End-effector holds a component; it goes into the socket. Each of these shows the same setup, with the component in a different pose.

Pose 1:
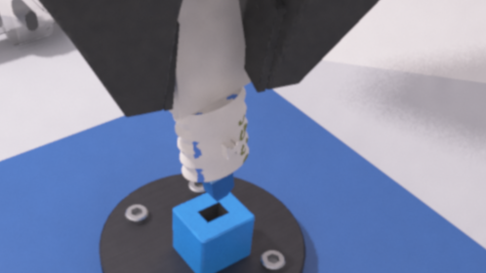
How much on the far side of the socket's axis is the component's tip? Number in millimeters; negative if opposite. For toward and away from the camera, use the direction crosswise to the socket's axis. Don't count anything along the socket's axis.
-4.5

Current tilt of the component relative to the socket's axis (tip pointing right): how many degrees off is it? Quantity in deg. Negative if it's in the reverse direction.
7
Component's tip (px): (219, 196)
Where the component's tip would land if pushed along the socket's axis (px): (217, 226)

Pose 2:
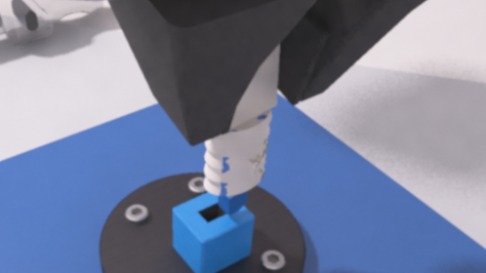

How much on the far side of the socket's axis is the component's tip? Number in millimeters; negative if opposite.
-0.7

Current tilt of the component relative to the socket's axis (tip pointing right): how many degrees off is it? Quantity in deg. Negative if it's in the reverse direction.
0
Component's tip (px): (231, 211)
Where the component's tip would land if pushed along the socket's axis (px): (231, 215)

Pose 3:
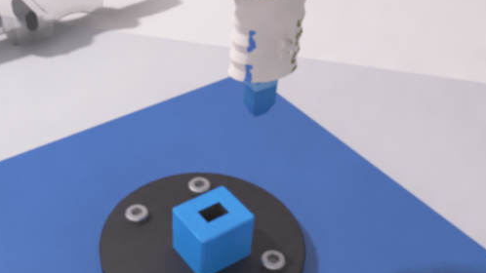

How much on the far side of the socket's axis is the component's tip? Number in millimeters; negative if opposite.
6.4

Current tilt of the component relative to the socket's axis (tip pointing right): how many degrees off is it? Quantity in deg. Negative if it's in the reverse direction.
0
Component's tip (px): (257, 113)
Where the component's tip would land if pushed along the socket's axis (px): (248, 196)

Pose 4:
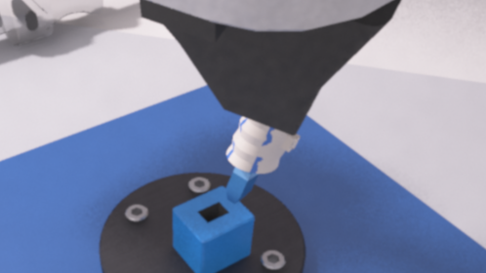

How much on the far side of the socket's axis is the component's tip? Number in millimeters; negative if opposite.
-5.2

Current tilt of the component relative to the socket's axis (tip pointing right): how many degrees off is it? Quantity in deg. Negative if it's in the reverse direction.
-17
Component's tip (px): (233, 199)
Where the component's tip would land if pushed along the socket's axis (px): (231, 229)

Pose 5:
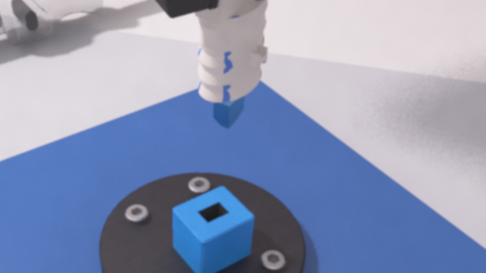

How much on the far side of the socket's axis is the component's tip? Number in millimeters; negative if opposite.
-0.7

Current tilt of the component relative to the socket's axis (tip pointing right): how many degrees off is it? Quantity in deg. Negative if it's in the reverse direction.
1
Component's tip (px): (228, 123)
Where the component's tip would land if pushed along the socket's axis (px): (221, 214)

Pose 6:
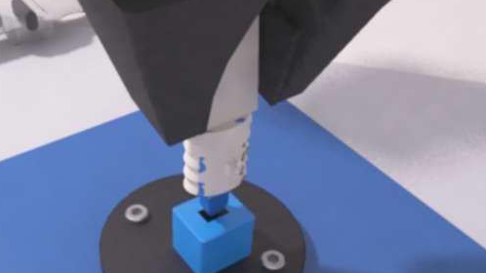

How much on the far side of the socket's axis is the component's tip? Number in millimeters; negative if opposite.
0.0

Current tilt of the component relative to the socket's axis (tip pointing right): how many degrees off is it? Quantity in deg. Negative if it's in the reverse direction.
0
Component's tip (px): (213, 211)
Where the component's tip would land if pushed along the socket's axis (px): (213, 212)

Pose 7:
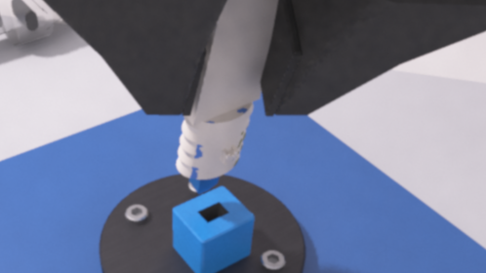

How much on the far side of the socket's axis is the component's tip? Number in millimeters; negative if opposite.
2.7

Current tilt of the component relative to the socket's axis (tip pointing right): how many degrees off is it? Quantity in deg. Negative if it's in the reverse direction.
-7
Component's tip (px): (201, 189)
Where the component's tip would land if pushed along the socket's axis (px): (201, 203)

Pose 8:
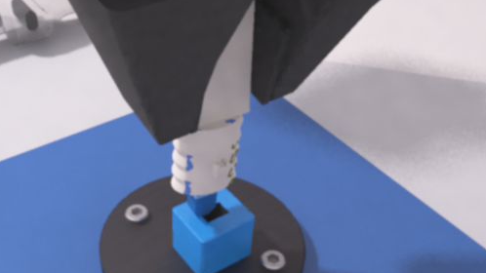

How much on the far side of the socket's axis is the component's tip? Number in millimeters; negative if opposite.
-0.8

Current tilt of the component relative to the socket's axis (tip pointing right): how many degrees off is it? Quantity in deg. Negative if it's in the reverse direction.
-2
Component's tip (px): (200, 213)
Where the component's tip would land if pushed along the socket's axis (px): (200, 213)
